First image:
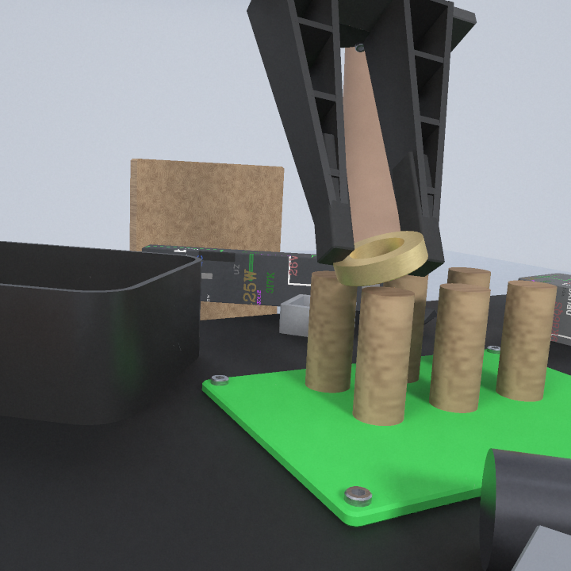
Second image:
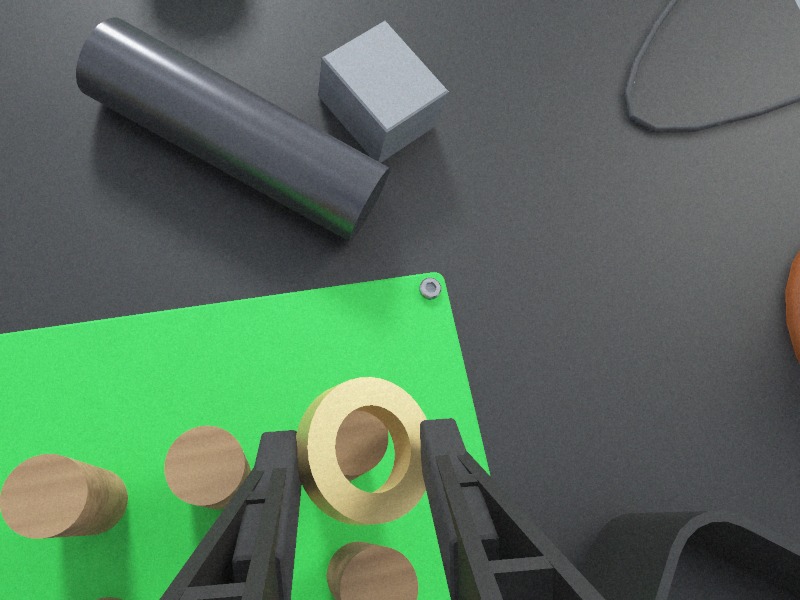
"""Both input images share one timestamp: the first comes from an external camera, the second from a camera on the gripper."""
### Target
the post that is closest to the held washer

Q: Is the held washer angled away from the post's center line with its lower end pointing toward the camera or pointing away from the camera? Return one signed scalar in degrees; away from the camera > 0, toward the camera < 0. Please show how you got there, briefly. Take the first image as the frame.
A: If it were straight, the held washer would be seen about 82° from end-on
It's seen about 72° from end-on
Its tail end leans 82 - 72 = 10° toward the camera, so its lower end points away from the camera
Final answer: 10
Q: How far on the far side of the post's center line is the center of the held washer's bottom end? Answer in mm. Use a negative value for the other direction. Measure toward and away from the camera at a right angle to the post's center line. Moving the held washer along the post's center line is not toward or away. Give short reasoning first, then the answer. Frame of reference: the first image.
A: Lower end at (382, 267), post at (388, 291)
Gap along the axis ≈ 6.9 mm
Pushed straight on, it lands at (380, 289)
Its miss has a component of 1.8 px away from the camera
Scale that way ≈ 0.55 px/mm
Offset = 1.8 / 0.55 = 3.3 mm
Final answer: 3.3
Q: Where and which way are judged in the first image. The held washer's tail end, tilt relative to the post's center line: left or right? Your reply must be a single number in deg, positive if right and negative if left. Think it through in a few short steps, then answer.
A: Lower end at (382, 267)
10 mm back along its center line: (374, 237)
If it were straight, that would be at (384, 235)
The difference has a component of 10.4 px left
At about 3.25 px/mm, that's 10.4 / 3.25 = 3.2 mm
Its tail end leans asin(3.2 / 10) = 19° that way, so its lower end points right
Final answer: -19
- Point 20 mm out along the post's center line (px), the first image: (393, 227)
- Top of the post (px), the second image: (351, 436)
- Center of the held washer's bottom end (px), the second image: (358, 452)
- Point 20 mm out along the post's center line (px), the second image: (362, 424)
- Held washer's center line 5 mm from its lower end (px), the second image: (370, 449)
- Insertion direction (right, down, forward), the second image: [-0.16, 0.30, 0.94]
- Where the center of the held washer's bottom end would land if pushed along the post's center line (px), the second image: (355, 455)
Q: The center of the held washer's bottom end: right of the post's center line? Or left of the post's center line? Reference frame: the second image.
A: Right
